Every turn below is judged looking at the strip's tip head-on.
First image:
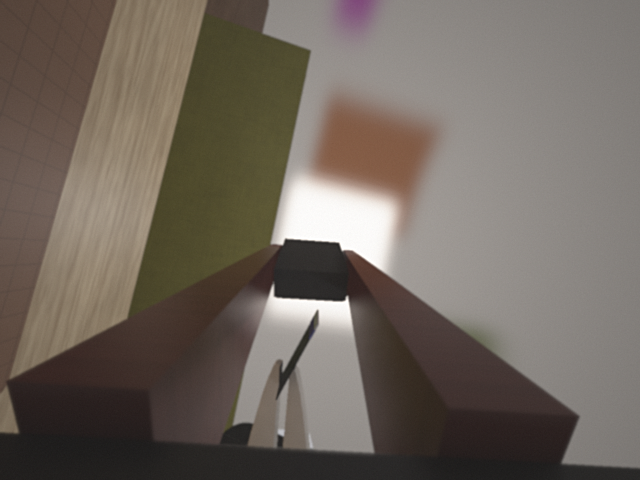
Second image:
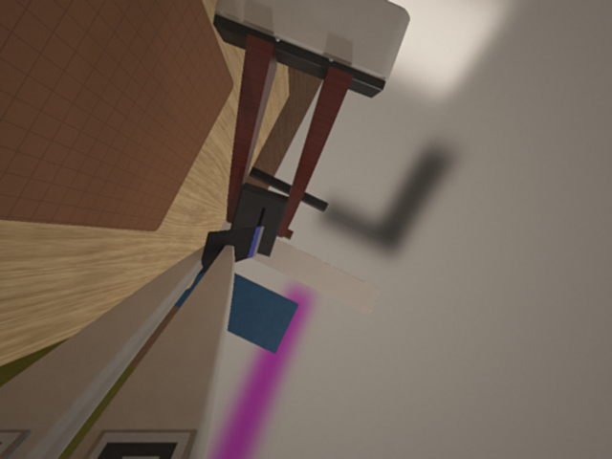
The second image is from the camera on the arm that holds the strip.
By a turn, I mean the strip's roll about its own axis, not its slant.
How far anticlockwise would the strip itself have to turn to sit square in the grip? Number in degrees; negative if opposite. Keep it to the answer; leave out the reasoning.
-18
